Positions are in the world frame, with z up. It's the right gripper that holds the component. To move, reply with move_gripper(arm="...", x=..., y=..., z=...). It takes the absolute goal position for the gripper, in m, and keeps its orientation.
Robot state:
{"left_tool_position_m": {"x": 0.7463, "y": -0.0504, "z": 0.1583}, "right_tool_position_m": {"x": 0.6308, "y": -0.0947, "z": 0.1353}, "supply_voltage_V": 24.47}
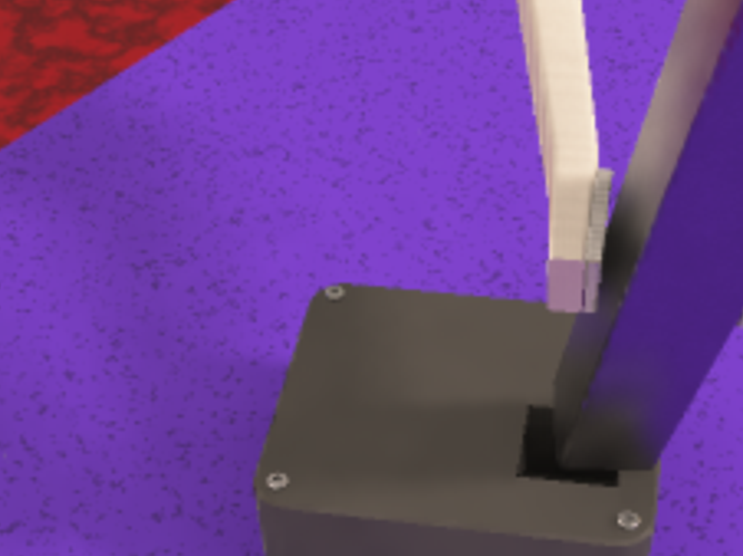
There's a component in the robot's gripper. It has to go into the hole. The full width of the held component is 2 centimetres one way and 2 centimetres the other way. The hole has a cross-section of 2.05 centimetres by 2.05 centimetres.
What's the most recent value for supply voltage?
24.47 V

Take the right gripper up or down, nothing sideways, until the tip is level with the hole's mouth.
move_gripper(arm="right", x=0.6308, y=-0.0947, z=0.1303)

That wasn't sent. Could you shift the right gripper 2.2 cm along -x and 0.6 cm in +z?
move_gripper(arm="right", x=0.6088, y=-0.0947, z=0.1413)
